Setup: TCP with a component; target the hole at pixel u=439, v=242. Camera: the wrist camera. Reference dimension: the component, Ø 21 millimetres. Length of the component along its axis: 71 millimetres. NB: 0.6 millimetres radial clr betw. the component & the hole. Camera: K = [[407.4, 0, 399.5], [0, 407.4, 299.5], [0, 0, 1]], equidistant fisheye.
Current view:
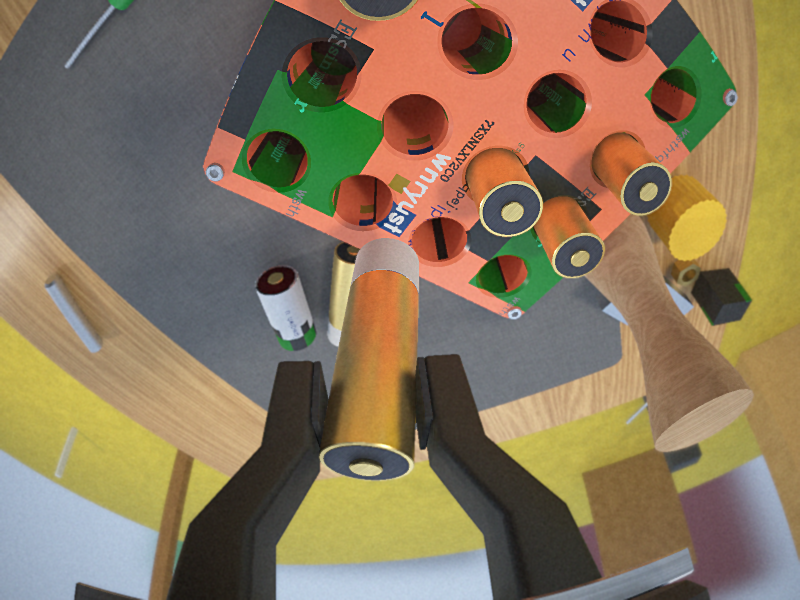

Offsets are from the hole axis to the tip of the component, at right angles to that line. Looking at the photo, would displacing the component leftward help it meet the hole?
No
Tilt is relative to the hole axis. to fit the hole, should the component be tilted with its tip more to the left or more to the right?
left
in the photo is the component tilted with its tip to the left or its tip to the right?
right
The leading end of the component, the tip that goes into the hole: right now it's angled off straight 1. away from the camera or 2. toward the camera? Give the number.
1
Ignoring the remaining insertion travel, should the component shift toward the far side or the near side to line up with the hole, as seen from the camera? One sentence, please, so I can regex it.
It should shift toward the far side.
